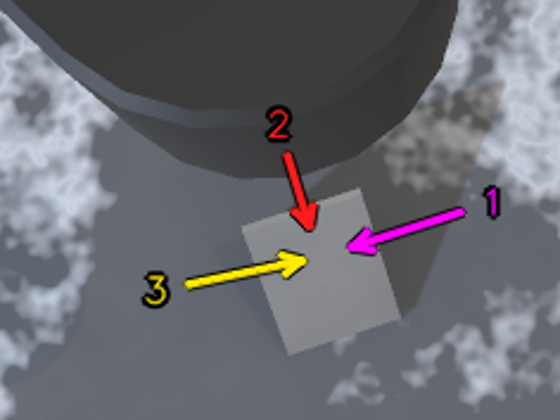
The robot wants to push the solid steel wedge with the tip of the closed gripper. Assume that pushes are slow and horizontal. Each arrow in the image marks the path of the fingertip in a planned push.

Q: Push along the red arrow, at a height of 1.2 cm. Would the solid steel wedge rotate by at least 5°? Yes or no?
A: No
